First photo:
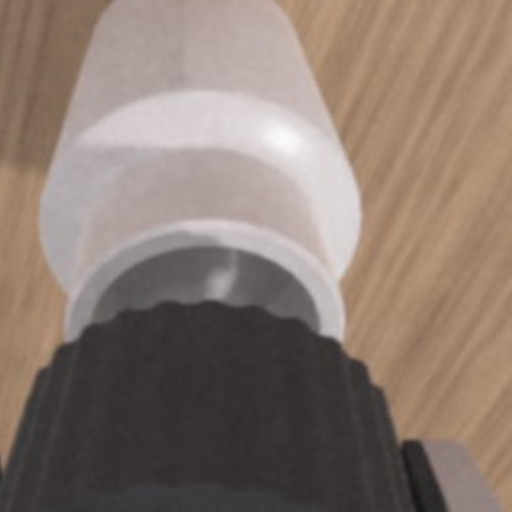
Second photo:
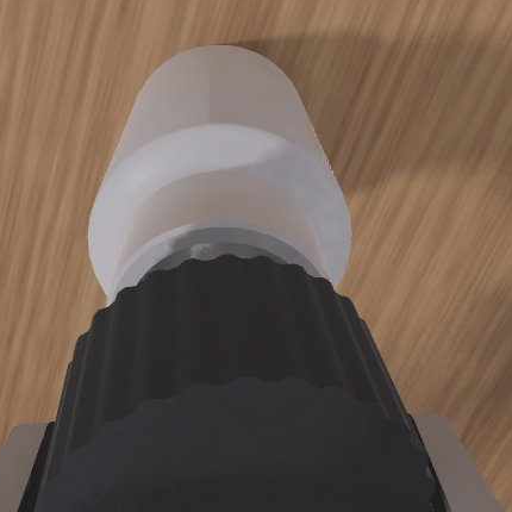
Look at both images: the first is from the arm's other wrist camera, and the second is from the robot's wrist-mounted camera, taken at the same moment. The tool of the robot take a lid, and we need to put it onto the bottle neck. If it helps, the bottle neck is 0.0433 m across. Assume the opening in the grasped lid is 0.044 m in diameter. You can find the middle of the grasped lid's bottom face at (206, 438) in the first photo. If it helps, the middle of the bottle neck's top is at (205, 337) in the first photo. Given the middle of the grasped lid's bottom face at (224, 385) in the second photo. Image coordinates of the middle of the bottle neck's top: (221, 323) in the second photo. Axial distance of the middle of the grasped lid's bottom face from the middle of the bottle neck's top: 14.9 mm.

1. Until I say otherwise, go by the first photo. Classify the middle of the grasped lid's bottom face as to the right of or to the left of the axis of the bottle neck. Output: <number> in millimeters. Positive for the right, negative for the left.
-0.3
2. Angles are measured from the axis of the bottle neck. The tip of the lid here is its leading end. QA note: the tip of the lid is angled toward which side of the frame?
Right
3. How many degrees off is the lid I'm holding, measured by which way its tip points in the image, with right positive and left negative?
4°
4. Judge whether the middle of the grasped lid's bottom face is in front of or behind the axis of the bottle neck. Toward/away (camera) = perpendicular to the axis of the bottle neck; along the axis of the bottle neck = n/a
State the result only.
Behind
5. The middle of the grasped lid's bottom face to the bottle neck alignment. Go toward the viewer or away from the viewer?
Toward
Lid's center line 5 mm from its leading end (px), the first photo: (205, 476)
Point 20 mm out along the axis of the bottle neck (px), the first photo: (210, 468)
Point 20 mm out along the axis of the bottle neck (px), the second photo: (223, 422)
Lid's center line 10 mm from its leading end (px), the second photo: (230, 445)
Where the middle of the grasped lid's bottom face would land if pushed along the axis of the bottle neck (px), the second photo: (223, 316)
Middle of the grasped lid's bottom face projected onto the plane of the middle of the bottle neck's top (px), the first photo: (203, 344)
